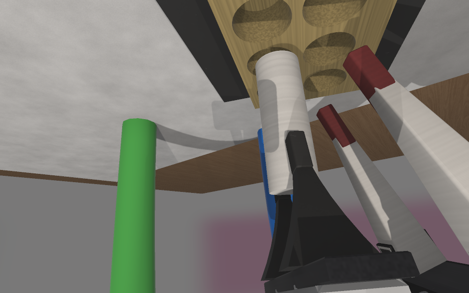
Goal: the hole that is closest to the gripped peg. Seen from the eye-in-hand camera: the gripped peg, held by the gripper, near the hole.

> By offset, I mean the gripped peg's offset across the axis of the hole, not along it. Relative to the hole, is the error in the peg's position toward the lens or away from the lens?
Toward the lens

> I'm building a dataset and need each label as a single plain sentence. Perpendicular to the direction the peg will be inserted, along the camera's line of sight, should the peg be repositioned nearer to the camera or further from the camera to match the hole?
It should be repositioned further from the camera.

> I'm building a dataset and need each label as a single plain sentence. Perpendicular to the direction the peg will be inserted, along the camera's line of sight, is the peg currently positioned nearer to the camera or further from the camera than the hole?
It is positioned nearer to the camera.

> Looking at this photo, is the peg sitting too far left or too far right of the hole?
It's sitting too far right.

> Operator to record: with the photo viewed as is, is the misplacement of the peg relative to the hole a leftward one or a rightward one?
Rightward
